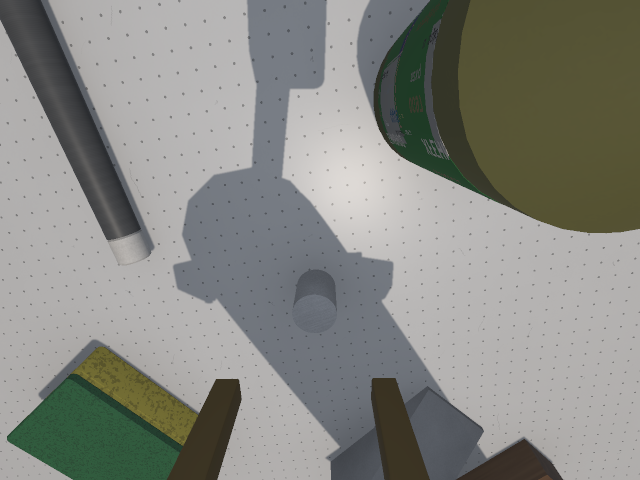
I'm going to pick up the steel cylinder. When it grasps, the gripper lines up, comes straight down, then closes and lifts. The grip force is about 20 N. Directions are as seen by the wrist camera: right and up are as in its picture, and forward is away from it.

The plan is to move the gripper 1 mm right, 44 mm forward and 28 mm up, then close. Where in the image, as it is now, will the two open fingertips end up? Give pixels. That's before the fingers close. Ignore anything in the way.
(262, 303) and (360, 302)

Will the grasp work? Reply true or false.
true

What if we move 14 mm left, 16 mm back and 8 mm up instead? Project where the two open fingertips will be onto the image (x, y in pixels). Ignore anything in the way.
(192, 389) and (340, 388)
